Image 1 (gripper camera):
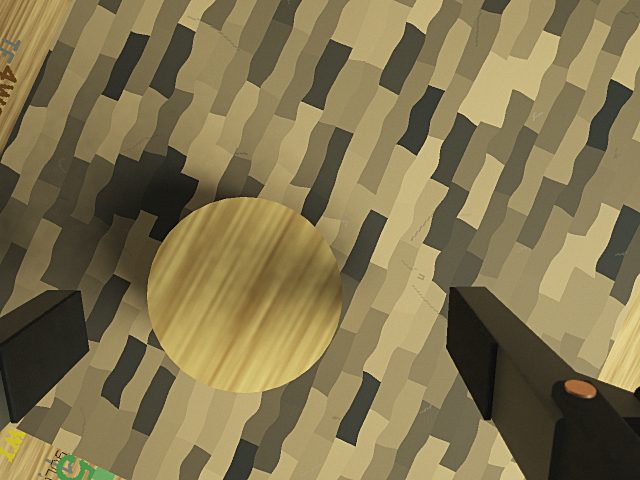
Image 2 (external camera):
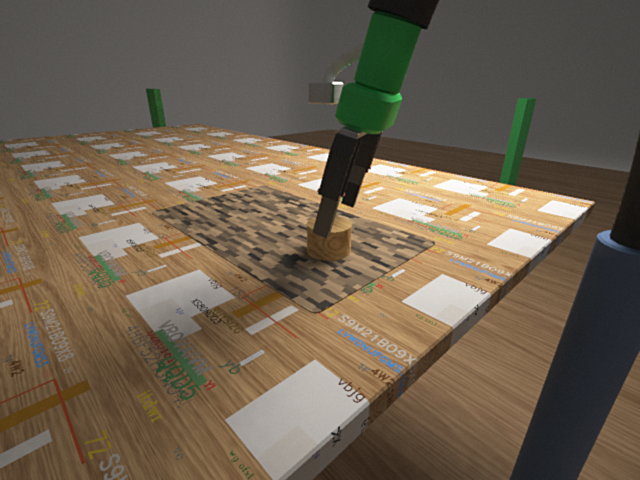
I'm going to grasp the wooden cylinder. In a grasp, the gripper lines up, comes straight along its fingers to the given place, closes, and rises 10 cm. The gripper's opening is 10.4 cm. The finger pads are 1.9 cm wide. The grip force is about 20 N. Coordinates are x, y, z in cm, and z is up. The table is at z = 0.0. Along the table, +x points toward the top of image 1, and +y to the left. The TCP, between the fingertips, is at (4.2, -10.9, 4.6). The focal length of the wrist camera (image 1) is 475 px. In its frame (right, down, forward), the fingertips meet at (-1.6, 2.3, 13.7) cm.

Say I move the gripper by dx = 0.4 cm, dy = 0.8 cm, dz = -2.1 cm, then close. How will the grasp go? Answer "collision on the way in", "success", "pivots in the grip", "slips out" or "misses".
success
